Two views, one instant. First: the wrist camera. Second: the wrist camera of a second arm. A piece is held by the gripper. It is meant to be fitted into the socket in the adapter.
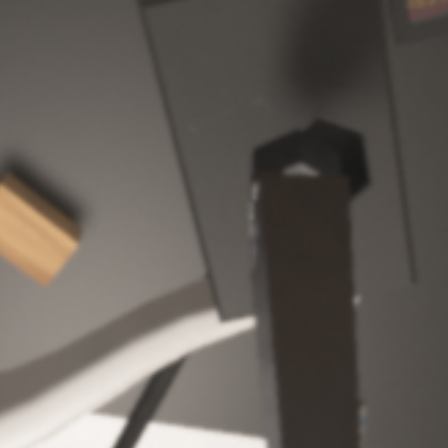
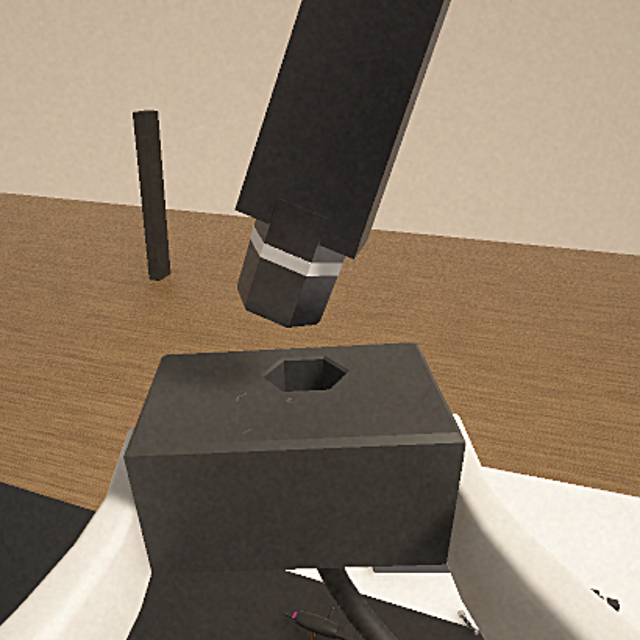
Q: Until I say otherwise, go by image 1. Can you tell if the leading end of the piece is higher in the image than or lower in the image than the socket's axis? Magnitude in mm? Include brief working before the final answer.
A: Tip at (293, 170), socket at (326, 167)
Gap along the axis ≈ 11.5 mm
Pushed straight in, it lands at (292, 145)
Its miss has a component of 22.1 px toward the top of the picture
Scale that way ≈ 8.0 px/mm
Offset = 22.1 / 8.0 = 2.8 mm
So: Higher, 2.8 mm

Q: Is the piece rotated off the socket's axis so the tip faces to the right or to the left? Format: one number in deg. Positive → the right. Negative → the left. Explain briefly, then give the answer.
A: Tip at (293, 170)
30 mm back along its center line: (305, 349)
If it were straight, that would be at (295, 258)
The difference has a component of 10.2 px to the right
At about 9.65 px/mm, that's 10.2 / 9.65 = 1.1 mm
Its back end leans asin(1.1 / 30) = 2° that way, so its tip points to the left
So: -2

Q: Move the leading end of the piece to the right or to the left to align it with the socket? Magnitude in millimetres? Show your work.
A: Tip at (293, 170), socket at (326, 167)
Gap along the axis ≈ 11.5 mm
Pushed straight in, it lands at (292, 145)
Its miss has a component of 34.1 px to the left
Scale that way ≈ 7.58 px/mm
Offset = 34.1 / 7.58 = 4.5 mm
So: Right, 4.5 mm

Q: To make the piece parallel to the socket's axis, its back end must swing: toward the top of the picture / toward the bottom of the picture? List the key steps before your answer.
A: Tip at (293, 170)
30 mm back along its center line: (305, 349)
If it were straight, that would be at (295, 258)
The difference has a component of 98.7 px toward the bottom of the picture
At about 9.29 px/mm, that's 98.7 / 9.29 = 10.6 mm
Its back end leans asin(10.6 / 30) = 21° that way, so its tip points toward the top of the picture
So: Up

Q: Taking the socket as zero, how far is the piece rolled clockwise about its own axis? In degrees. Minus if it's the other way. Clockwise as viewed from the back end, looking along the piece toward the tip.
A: 16

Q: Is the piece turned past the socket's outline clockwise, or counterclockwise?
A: clockwise
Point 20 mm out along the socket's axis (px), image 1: (332, 216)
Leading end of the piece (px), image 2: (277, 307)
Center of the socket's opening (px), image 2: (304, 372)
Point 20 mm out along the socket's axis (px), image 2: (301, 231)
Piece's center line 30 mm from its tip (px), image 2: (367, 38)
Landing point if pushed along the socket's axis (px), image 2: (280, 385)
